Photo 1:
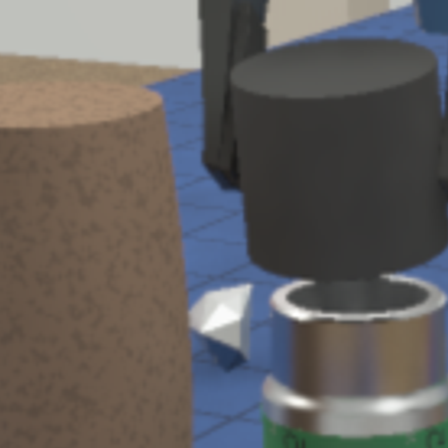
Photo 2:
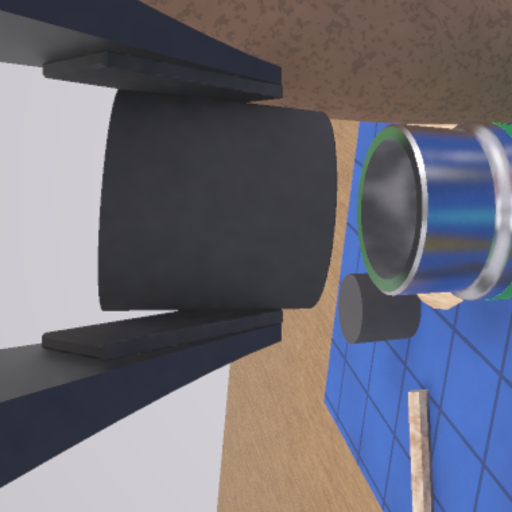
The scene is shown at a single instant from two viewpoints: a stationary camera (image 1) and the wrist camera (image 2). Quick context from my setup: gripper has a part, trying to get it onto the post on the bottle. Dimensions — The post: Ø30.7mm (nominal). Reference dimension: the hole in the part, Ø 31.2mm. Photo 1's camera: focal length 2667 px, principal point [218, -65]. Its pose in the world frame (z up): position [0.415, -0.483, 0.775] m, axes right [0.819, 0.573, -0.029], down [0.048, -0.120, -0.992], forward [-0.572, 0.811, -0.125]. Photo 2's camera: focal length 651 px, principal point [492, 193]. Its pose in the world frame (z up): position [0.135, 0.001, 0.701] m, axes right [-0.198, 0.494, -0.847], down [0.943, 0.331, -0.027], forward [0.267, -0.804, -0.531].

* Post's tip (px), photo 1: [357, 295]
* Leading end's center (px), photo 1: [349, 245]
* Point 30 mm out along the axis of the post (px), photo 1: [353, 124]
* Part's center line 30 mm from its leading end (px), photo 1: [334, 75]
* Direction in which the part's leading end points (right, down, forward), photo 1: [0.10, 0.97, 0.22]
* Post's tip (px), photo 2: [386, 209]
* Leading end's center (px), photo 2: [315, 209]
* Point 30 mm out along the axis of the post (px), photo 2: [204, 206]
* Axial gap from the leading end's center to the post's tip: 10.6 mm
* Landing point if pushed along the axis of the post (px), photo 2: [371, 210]
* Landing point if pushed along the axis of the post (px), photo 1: [350, 306]
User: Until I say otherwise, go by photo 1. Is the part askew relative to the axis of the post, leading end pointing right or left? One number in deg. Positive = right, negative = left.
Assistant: +4
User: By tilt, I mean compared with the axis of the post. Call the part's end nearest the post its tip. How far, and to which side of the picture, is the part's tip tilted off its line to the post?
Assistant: 4° to the right
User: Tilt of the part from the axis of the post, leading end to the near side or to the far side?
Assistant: Far side
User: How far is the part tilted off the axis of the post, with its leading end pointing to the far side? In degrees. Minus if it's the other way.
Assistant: +6
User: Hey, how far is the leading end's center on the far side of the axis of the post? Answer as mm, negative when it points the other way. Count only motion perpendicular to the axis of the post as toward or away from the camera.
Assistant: -6.9
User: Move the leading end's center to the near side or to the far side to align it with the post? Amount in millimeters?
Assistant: Far side, 6.9 mm
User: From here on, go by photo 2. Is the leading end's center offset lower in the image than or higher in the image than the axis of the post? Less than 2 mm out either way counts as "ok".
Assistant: ok
